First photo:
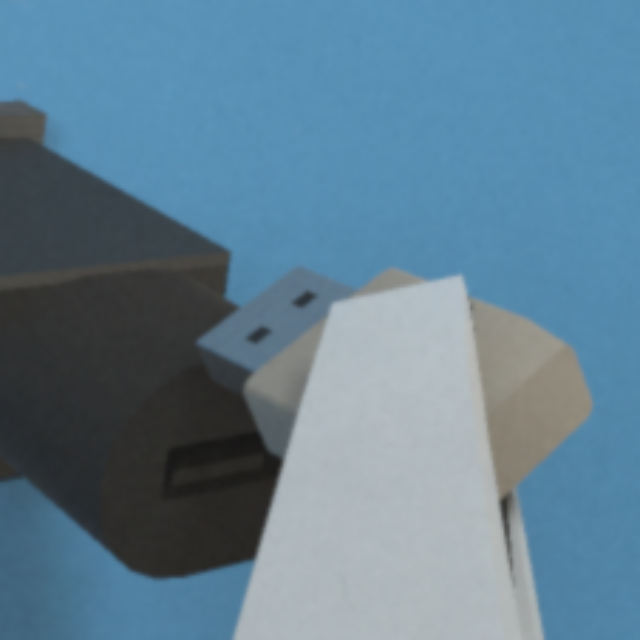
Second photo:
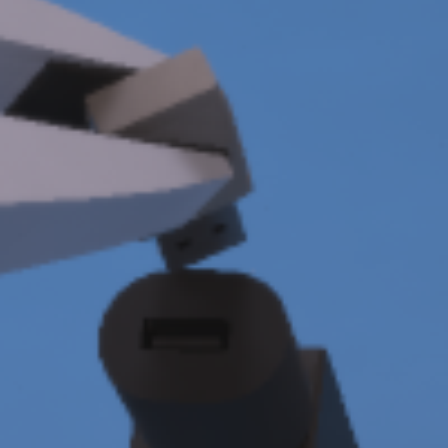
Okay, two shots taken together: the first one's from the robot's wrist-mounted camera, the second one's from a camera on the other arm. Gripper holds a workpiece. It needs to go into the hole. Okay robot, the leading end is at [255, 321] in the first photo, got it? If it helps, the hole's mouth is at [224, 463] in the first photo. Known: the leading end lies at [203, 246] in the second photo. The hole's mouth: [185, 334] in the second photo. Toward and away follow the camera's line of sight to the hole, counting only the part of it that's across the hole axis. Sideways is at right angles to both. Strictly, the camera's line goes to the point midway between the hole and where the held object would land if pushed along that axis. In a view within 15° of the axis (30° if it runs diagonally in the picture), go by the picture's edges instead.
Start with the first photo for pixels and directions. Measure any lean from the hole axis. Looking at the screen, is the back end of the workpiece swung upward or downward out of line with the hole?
upward

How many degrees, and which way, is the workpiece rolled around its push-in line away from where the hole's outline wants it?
30° counterclockwise.

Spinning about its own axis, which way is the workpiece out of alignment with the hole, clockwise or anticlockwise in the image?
It's out anticlockwise.
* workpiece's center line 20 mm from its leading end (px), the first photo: [387, 381]
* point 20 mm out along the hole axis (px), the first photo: [351, 555]
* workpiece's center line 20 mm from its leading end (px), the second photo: [175, 164]
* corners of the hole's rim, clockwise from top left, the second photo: [144, 316], [231, 319], [227, 352], [139, 349]
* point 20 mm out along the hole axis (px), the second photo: [154, 267]
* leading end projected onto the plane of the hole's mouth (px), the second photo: [203, 248]
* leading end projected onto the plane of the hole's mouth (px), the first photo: [252, 319]
